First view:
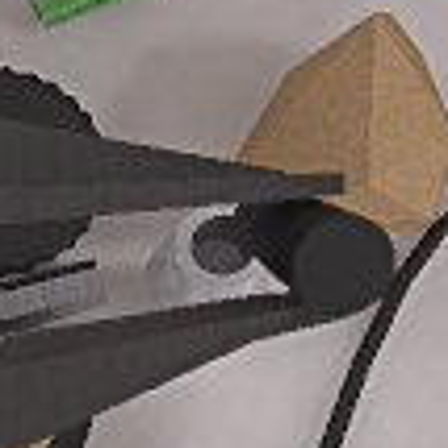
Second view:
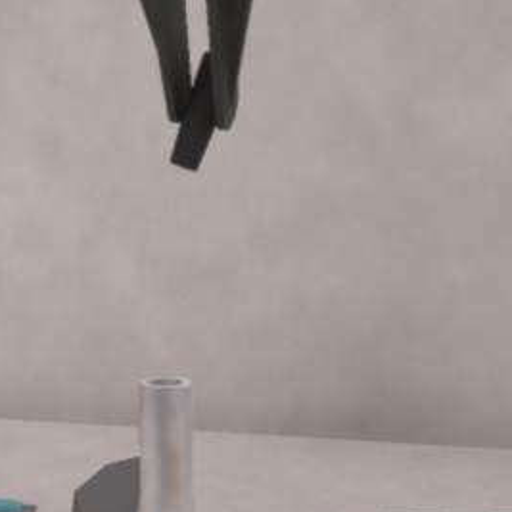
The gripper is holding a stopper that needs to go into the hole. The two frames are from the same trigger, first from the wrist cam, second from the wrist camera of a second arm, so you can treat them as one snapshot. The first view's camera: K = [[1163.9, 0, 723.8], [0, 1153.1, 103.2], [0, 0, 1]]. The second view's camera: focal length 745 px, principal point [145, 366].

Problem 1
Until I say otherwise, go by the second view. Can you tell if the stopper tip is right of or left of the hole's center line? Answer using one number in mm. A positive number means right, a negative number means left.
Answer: +6.1
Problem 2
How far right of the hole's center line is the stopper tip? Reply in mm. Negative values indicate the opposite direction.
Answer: +6.1
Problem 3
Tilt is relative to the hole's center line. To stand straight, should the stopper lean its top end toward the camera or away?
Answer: toward
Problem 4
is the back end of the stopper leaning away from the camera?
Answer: yes
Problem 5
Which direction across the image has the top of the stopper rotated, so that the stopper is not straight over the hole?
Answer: Right
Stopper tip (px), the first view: [267, 219]
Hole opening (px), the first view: [224, 244]
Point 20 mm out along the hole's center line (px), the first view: [230, 229]
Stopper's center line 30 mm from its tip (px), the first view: [336, 260]
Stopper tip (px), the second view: [183, 166]
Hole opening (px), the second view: [165, 382]
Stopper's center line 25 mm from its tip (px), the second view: [211, 87]
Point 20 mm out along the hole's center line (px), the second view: [164, 321]
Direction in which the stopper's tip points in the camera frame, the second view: [-0.34, 0.93, 0.12]
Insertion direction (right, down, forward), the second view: [0.01, 0.98, 0.18]
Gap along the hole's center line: 68.1 mm
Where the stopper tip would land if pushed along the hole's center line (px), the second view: [184, 382]
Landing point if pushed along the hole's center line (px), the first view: [234, 275]
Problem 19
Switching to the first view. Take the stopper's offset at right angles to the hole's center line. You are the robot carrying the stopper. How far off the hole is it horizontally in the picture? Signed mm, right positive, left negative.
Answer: +2.4 mm
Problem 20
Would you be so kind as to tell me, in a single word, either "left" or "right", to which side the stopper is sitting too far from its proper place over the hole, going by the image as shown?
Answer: right
